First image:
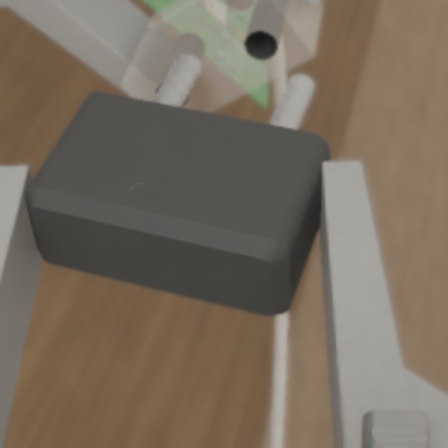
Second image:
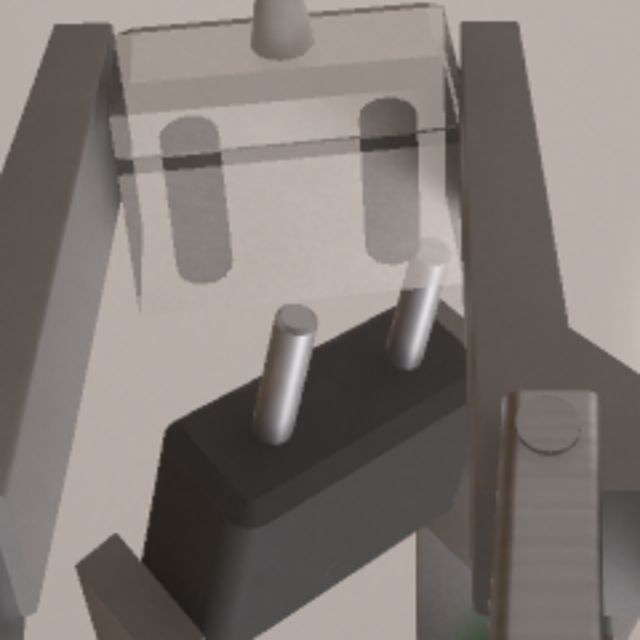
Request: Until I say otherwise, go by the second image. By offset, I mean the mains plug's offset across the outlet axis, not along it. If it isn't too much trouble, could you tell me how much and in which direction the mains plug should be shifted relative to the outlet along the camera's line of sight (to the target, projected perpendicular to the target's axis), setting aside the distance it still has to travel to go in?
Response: 0.9 mm toward the camera

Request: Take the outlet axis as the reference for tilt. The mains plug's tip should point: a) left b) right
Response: a

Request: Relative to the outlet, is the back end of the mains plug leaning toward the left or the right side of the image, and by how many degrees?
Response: Toward the left side, 12.8 degrees

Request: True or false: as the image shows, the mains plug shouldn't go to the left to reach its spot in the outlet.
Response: False

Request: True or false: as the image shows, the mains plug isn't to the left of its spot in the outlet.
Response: True
